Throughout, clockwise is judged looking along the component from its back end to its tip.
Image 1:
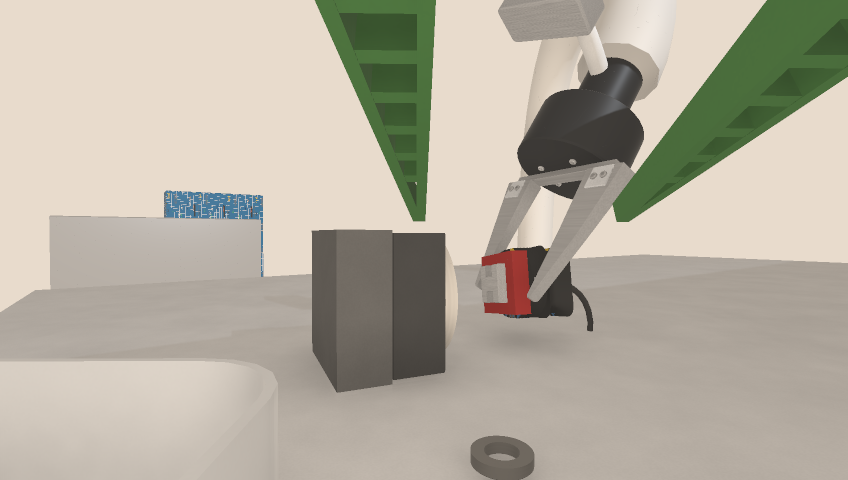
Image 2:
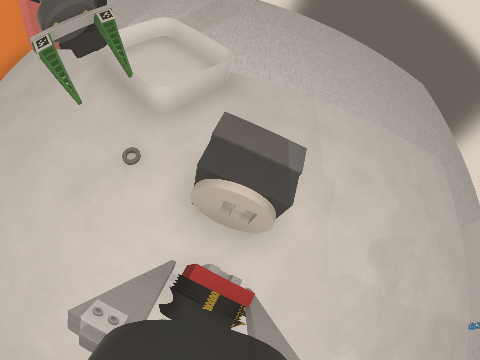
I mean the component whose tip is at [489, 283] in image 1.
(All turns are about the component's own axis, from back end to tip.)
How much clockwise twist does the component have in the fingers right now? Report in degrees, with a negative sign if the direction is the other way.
+9

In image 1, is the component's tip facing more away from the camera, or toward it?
toward

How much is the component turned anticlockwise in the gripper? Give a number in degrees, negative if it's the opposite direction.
-9
